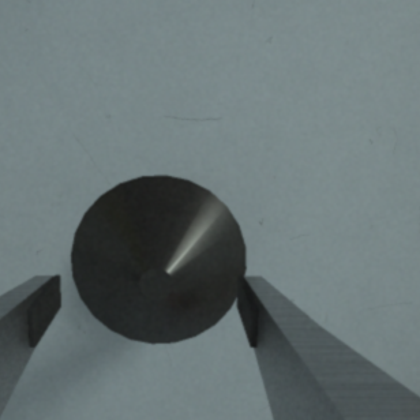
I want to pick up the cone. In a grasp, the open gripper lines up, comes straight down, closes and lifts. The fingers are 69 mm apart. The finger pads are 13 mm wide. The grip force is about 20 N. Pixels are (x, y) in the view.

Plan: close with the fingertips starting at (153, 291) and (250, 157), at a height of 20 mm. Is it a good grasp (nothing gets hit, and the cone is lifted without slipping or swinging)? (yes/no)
no
